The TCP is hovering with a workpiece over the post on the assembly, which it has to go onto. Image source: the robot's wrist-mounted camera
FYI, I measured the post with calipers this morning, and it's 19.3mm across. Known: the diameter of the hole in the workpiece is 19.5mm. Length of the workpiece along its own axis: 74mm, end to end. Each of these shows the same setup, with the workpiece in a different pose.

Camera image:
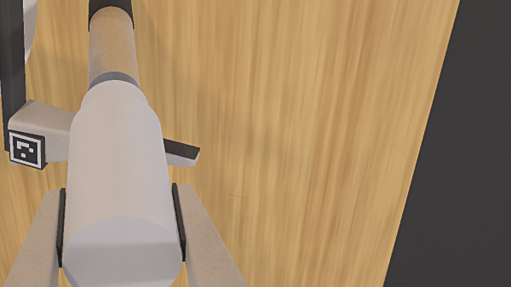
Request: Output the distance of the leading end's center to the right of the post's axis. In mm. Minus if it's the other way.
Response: 0.0

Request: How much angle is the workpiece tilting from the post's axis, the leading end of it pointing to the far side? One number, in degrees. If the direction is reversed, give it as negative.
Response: -0.1

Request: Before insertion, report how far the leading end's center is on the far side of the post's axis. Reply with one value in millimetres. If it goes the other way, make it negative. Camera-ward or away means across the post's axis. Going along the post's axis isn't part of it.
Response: 0.0

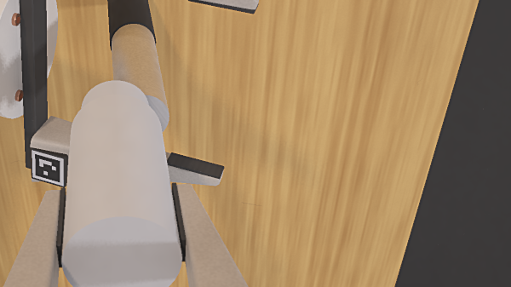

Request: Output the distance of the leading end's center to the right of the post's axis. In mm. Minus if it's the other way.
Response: -9.3

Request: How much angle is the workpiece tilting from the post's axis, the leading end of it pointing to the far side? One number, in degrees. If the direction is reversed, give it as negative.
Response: 0.7

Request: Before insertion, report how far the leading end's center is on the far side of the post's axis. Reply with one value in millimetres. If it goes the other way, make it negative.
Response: -7.1
